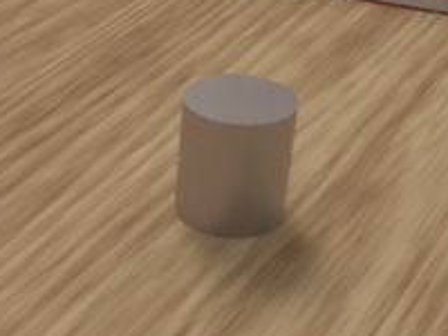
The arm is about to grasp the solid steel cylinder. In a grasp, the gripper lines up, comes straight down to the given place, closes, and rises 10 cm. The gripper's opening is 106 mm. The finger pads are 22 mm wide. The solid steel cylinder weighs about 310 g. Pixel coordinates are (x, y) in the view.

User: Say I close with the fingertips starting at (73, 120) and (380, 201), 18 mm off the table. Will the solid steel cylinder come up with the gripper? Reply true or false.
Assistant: true
